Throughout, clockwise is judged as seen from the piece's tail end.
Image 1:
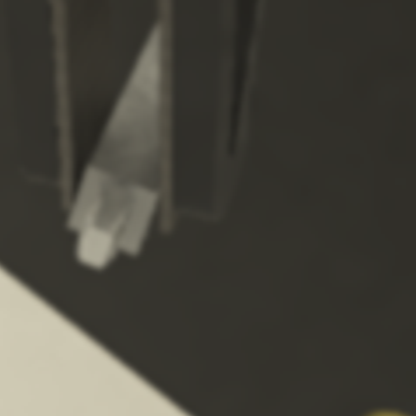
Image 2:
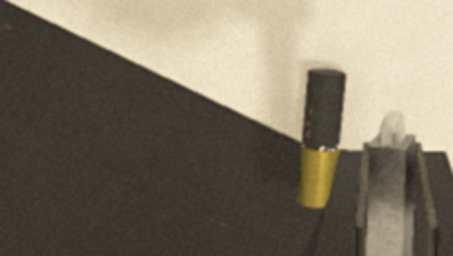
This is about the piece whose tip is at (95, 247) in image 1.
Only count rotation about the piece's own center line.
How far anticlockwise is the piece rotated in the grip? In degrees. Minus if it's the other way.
14
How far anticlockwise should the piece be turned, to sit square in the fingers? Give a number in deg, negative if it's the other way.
-14
